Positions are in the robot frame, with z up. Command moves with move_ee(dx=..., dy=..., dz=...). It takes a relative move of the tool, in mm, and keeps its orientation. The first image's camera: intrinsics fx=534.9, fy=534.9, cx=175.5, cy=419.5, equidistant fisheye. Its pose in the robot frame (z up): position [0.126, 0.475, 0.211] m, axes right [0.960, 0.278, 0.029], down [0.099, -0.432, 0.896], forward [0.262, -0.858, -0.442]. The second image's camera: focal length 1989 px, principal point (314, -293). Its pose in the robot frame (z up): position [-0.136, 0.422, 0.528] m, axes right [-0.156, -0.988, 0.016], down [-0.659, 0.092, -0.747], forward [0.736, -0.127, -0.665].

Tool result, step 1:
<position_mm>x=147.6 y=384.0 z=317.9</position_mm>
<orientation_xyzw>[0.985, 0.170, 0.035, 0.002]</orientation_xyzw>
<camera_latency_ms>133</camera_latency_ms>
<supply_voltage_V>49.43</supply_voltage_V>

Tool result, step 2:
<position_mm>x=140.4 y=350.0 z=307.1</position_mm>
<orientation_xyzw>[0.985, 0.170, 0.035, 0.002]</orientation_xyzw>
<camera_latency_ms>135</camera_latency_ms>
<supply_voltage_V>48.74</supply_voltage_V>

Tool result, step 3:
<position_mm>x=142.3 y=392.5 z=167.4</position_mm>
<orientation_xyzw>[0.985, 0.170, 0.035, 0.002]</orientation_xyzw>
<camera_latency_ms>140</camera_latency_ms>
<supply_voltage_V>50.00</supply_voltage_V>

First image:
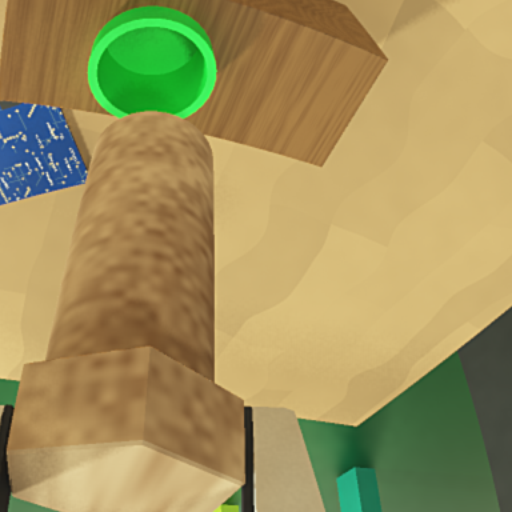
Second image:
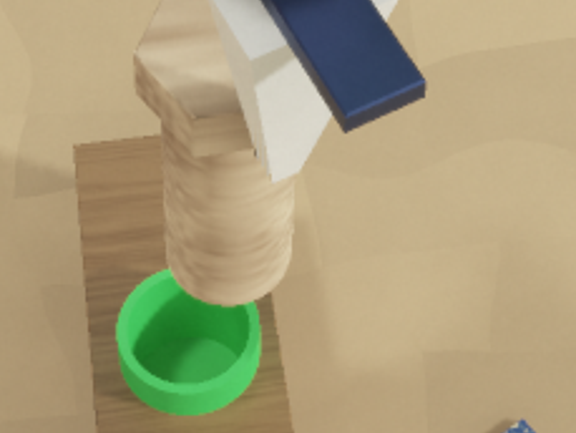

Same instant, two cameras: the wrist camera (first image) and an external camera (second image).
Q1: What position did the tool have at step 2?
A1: x=140.4 y=350.0 z=307.1
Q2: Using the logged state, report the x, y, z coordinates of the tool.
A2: x=142.3 y=392.5 z=167.4
